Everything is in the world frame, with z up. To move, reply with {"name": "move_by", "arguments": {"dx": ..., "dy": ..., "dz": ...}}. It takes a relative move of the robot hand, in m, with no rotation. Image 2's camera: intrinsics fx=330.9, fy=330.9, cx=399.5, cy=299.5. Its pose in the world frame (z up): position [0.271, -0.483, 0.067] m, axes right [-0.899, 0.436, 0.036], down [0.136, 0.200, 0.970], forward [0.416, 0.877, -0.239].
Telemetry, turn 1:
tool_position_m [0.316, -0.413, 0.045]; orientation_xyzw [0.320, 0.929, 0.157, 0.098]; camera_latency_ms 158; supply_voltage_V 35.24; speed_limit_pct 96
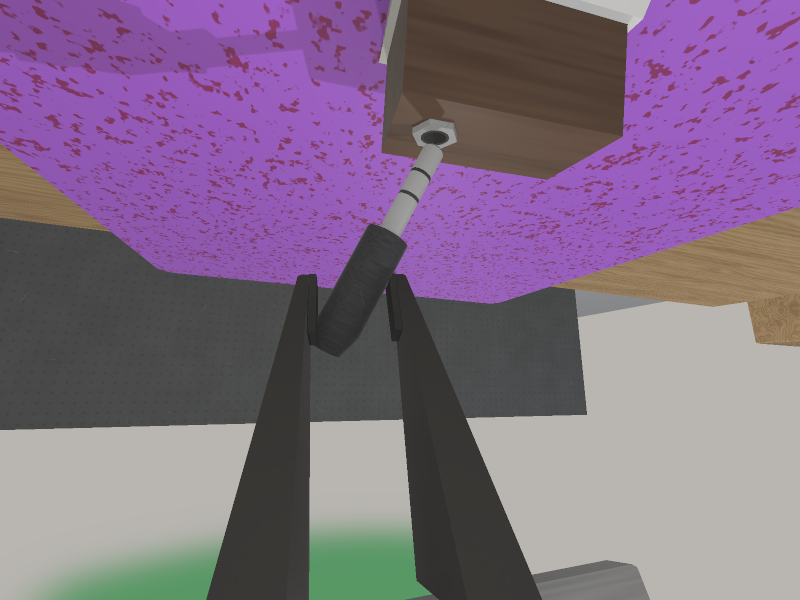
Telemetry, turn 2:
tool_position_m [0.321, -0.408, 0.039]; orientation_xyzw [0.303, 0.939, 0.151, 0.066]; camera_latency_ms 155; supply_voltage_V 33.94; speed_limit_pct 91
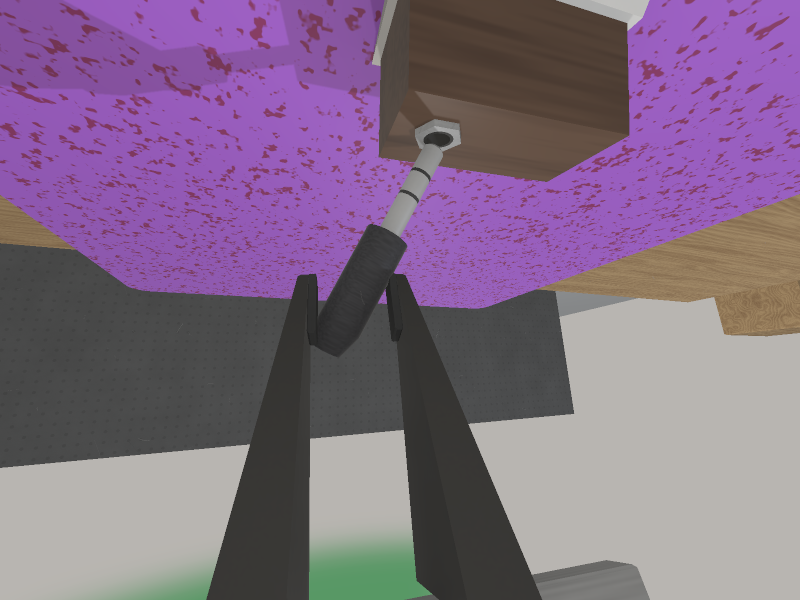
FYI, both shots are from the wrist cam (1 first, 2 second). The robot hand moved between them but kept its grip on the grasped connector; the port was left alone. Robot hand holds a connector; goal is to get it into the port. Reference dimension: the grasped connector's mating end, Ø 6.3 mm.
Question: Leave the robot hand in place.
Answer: {"name": "move_by", "arguments": {"dx": 0.000, "dy": 0.000, "dz": 0.000}}
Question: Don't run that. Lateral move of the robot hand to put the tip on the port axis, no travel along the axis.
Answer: {"name": "move_by", "arguments": {"dx": -0.002, "dy": -0.002, "dz": 0.001}}
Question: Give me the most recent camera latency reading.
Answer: 155 ms
